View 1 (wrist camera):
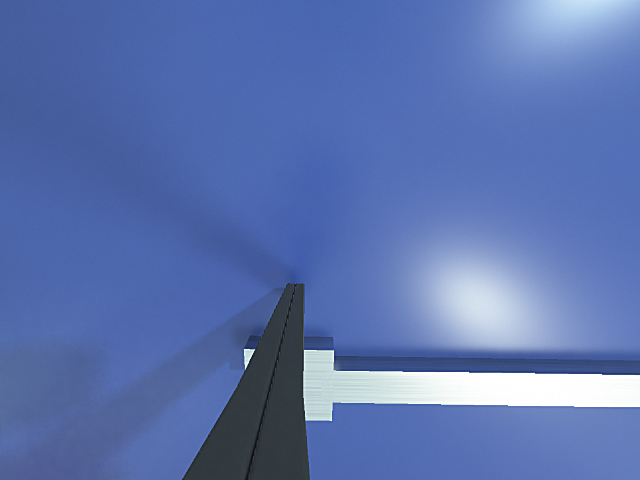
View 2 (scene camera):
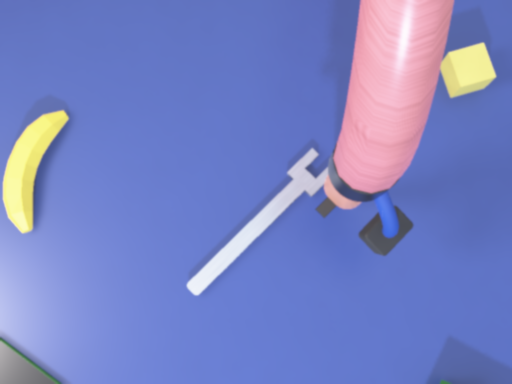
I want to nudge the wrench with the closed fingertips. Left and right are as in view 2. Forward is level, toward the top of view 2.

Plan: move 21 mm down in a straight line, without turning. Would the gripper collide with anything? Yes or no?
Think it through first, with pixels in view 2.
Path of the gripper's tip: [337, 201] to [335, 204]
Height above the table: 5 mm to -16 mm
After 6 mm, a finger hits the table at [339, 205].
Answer: Yes
